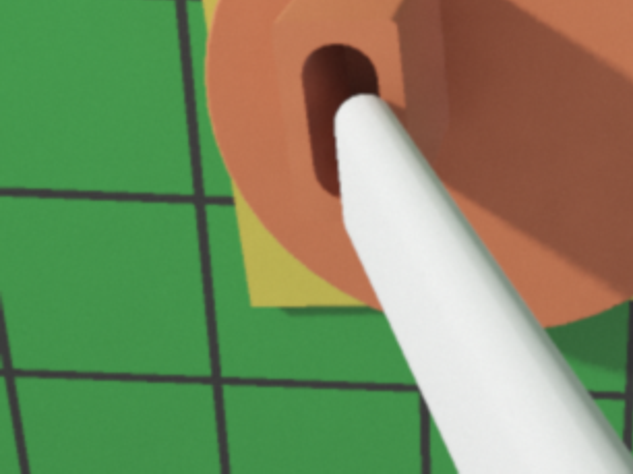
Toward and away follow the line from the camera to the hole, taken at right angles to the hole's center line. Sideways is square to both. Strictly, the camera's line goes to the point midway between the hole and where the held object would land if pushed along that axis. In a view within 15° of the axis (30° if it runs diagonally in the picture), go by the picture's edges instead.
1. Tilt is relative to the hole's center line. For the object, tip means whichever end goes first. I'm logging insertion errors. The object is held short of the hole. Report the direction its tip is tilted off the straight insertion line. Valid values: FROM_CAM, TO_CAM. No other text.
FROM_CAM
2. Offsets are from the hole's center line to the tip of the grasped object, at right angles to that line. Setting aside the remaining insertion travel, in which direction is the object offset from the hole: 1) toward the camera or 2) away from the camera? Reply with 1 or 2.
2
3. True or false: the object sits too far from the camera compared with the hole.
True
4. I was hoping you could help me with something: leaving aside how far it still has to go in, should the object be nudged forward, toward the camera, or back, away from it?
forward
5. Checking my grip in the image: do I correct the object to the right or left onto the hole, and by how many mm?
Left, 6.6 mm
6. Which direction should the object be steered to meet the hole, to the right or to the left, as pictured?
It should be steered to the left.
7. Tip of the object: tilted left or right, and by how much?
Left by 19°
